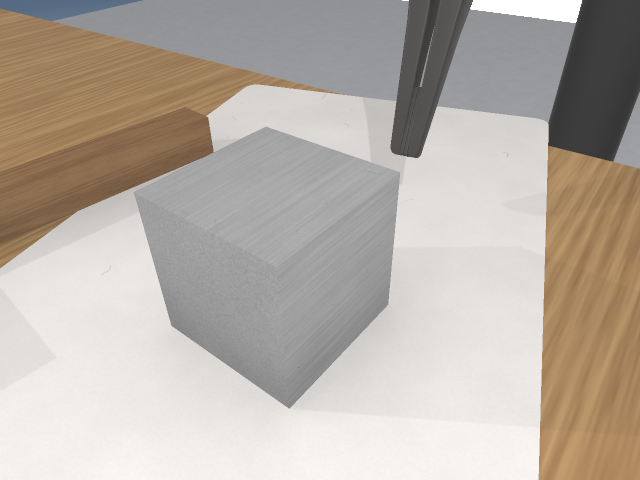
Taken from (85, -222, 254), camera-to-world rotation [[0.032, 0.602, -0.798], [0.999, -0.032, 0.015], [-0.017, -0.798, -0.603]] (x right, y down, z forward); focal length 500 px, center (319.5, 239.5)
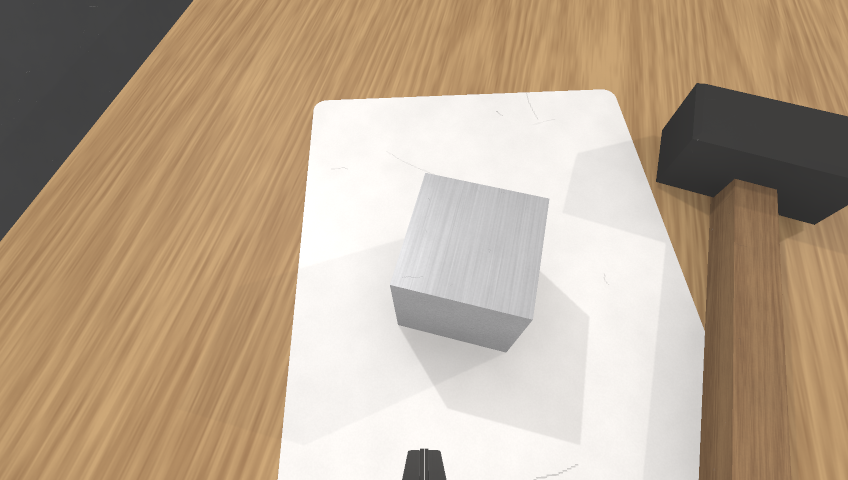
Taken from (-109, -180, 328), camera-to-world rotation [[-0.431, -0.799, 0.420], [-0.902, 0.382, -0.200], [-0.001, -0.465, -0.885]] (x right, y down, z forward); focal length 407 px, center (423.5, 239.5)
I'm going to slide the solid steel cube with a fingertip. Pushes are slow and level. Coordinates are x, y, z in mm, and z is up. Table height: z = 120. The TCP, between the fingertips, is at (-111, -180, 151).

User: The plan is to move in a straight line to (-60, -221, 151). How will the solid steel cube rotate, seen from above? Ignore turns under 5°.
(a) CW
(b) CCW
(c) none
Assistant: c

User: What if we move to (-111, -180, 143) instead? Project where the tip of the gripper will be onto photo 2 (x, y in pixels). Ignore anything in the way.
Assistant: (424, 457)
